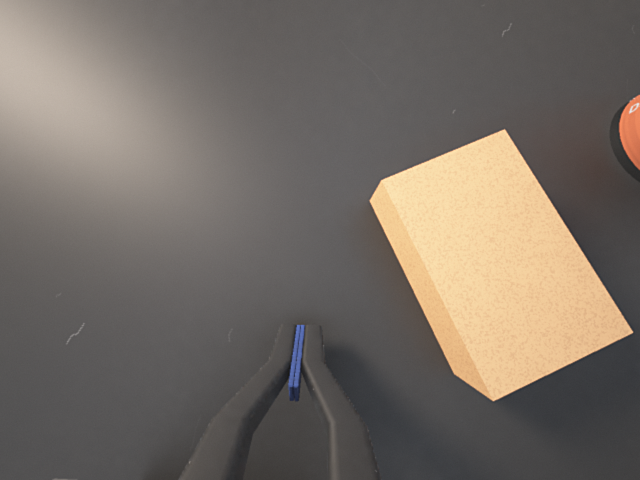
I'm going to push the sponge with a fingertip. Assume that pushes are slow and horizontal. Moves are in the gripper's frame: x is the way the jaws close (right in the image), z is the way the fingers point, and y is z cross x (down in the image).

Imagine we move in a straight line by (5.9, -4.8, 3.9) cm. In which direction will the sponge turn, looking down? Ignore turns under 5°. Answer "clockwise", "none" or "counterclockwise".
clockwise
